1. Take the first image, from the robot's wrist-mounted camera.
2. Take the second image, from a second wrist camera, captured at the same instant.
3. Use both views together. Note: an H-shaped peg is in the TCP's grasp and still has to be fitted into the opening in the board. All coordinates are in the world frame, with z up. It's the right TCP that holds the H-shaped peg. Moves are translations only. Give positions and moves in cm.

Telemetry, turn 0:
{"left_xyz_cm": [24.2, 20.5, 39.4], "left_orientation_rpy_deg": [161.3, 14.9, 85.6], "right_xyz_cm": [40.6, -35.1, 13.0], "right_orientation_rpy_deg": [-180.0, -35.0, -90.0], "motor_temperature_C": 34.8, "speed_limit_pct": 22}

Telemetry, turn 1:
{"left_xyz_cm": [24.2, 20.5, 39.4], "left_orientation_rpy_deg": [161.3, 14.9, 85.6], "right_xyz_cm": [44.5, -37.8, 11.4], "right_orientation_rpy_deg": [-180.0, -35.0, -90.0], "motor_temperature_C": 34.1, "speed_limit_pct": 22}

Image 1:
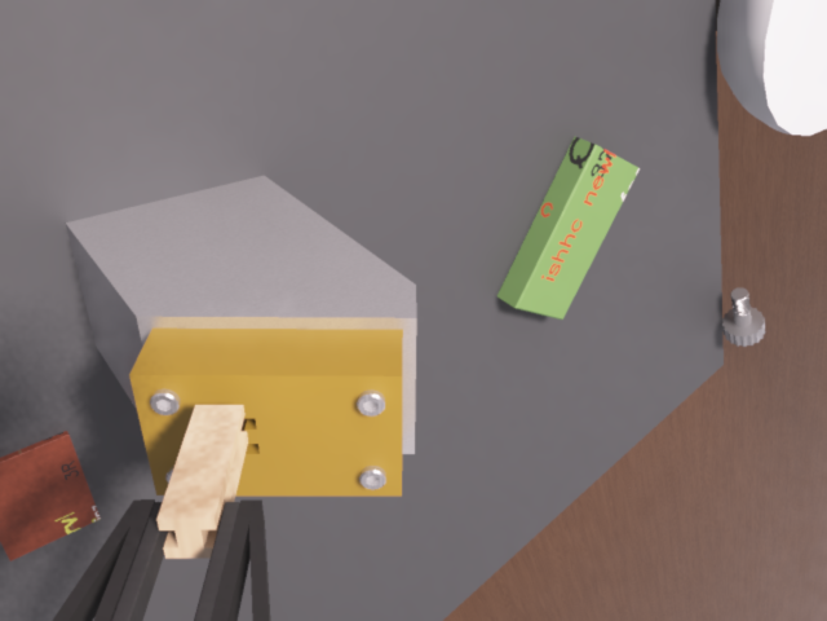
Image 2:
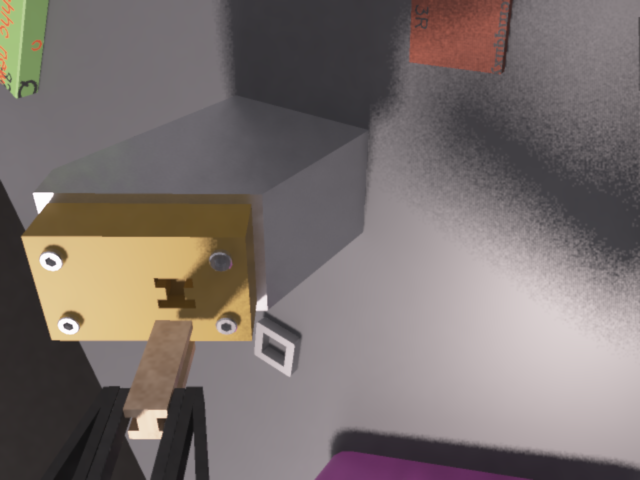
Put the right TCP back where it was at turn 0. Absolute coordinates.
[40.6, -35.1, 13.0]
